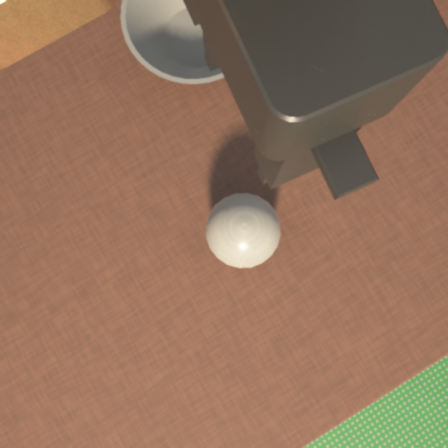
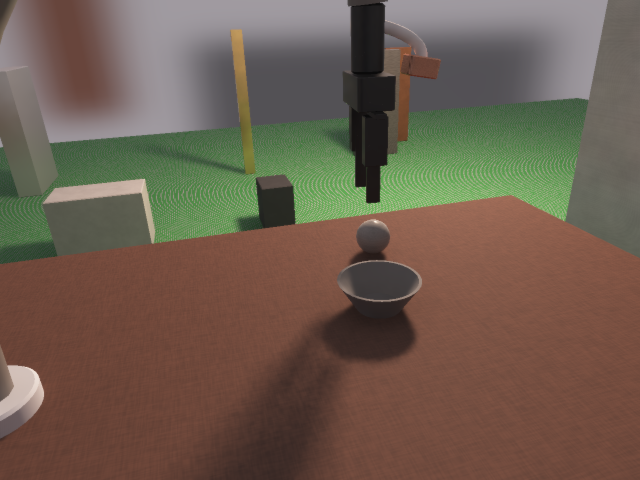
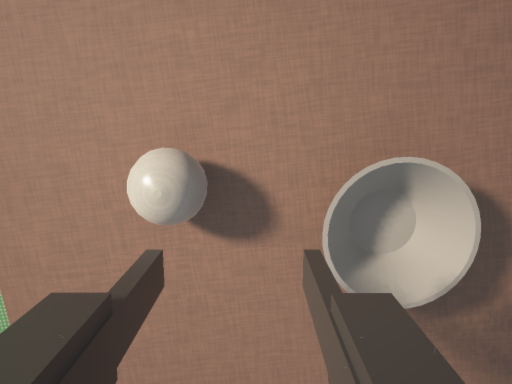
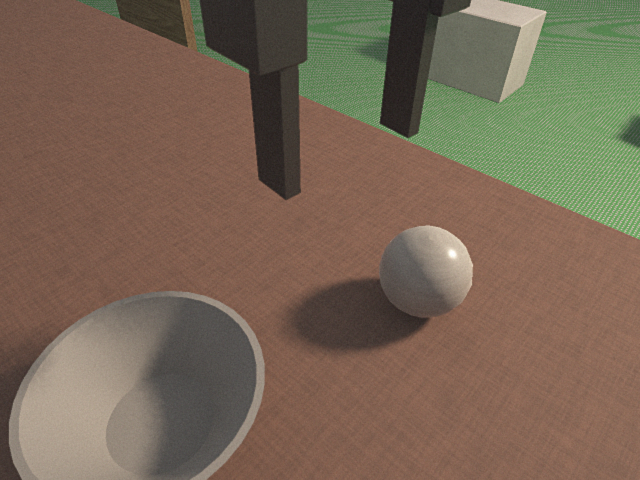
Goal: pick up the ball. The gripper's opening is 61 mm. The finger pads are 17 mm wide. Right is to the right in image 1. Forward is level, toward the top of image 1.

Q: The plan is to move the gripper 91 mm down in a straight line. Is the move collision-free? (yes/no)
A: no
